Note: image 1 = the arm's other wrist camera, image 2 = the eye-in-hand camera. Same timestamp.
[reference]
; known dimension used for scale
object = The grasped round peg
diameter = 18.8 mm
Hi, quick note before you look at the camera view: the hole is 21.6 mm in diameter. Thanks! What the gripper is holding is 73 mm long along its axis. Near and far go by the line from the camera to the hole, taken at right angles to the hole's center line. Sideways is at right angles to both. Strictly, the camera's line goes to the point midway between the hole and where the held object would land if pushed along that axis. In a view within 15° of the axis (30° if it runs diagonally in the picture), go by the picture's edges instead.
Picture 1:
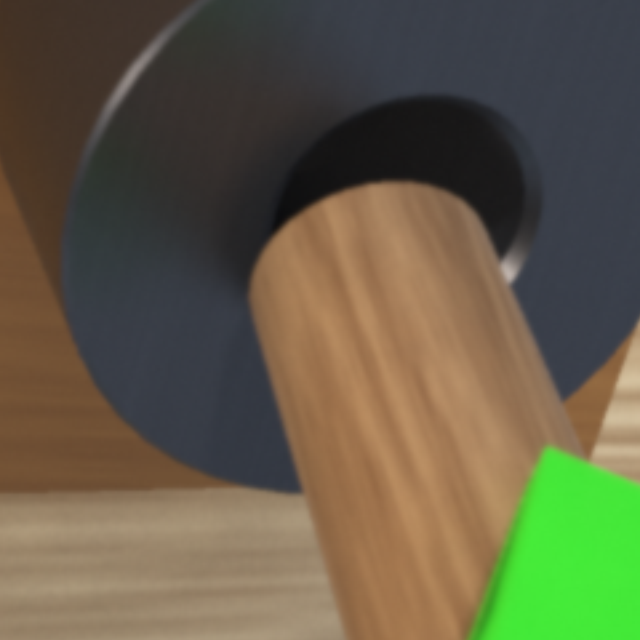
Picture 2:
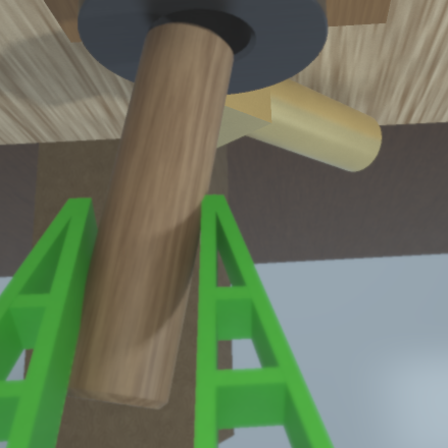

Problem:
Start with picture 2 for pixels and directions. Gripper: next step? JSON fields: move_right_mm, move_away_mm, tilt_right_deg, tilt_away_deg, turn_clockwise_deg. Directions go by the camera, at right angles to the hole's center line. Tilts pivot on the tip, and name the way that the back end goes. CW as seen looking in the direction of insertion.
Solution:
{"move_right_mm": 2.4, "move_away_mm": 3.8, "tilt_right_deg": 11, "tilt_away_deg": 1, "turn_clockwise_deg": 0}
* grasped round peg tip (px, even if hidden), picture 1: (368, 265)
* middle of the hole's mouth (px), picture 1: (407, 227)
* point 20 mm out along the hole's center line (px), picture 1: (503, 358)
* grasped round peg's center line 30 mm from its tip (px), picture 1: (473, 554)
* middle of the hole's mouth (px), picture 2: (202, 40)
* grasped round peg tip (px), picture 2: (190, 45)
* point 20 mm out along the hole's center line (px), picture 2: (203, 123)
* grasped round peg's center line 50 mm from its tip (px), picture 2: (141, 273)
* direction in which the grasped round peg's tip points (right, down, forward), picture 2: [0.14, -0.93, 0.33]
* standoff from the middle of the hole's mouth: 3.5 mm
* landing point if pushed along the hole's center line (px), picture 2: (190, 30)
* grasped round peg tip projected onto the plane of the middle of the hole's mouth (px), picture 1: (353, 244)
